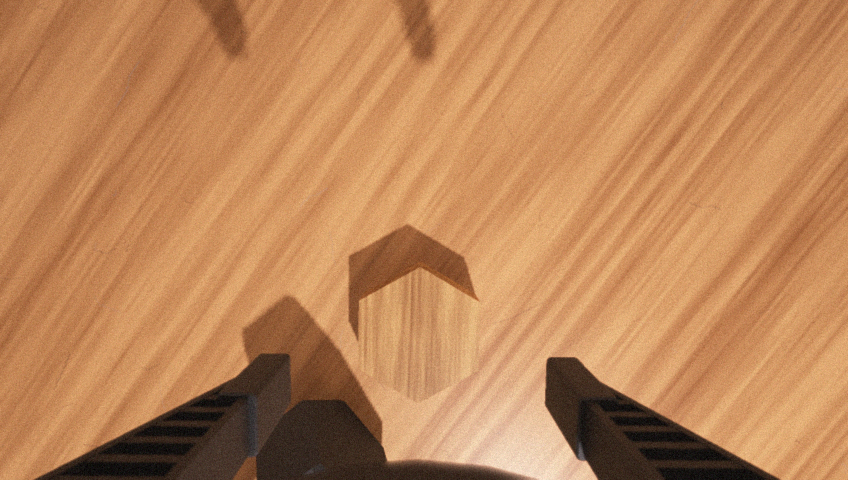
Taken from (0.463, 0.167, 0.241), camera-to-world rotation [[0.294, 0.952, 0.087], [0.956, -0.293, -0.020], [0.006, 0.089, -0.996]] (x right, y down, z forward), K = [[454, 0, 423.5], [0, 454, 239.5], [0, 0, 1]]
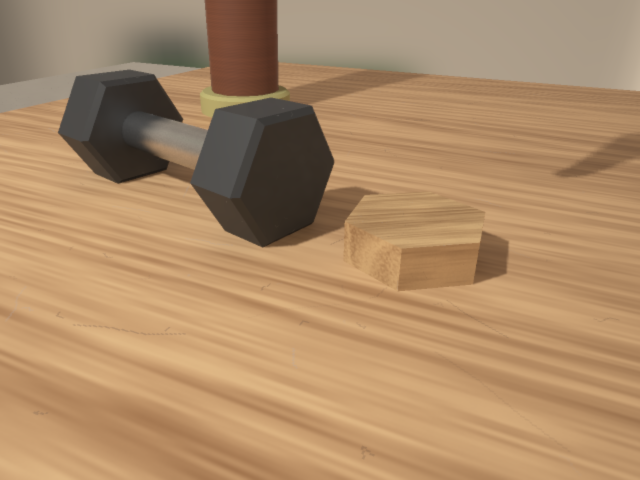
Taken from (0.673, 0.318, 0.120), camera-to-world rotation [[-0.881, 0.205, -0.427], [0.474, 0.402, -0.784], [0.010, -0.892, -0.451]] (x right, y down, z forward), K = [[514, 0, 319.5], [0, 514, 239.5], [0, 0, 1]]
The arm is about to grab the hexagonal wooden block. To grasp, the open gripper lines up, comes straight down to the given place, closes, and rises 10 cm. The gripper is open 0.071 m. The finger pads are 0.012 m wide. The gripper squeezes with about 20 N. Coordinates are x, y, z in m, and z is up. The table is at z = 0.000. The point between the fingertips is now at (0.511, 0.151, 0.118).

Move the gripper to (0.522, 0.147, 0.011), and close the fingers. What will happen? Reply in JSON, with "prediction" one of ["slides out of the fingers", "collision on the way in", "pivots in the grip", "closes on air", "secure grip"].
{"prediction": "secure grip"}
